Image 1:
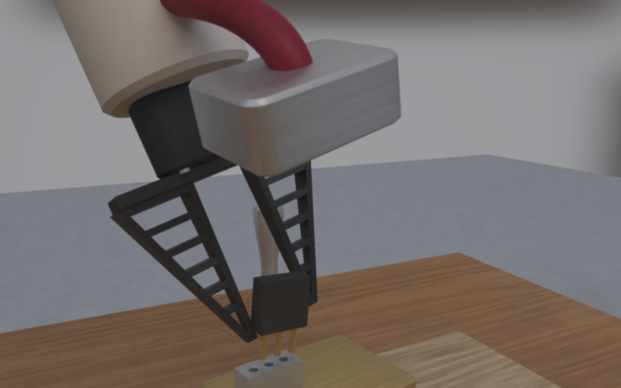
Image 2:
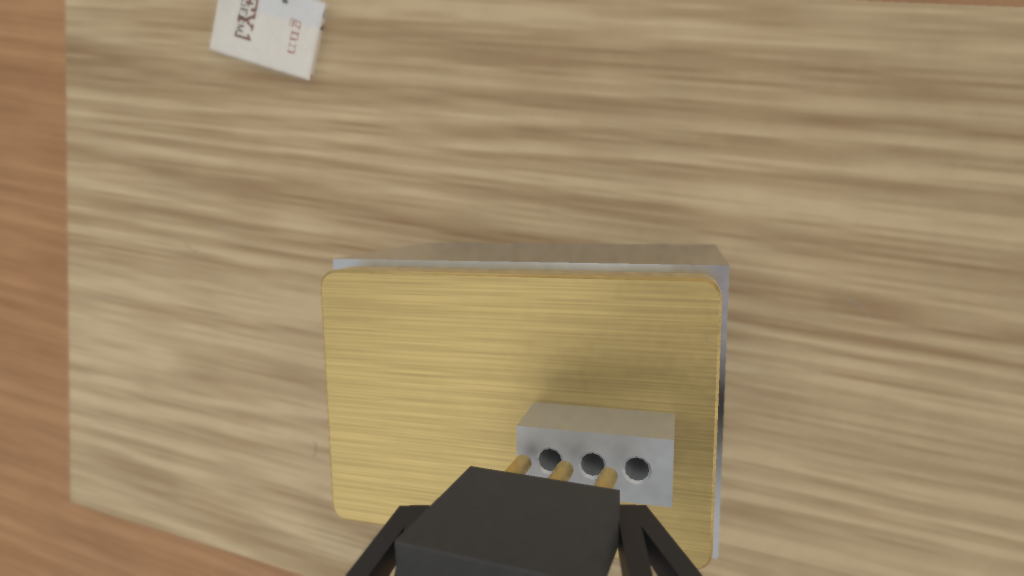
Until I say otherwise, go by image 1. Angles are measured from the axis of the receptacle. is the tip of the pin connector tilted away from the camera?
no
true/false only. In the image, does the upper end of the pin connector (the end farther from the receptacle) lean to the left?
false
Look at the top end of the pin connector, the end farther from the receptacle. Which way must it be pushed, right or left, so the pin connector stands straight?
Left
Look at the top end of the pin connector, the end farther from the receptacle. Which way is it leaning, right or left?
Right
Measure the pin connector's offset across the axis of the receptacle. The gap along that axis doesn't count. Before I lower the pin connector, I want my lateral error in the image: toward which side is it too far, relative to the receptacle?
The right.
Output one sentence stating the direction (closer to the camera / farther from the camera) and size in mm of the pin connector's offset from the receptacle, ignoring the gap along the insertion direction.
The pin connector is 2.2 mm farther from the camera.
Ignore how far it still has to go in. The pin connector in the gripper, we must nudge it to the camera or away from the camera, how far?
To the camera, 2.2 mm.
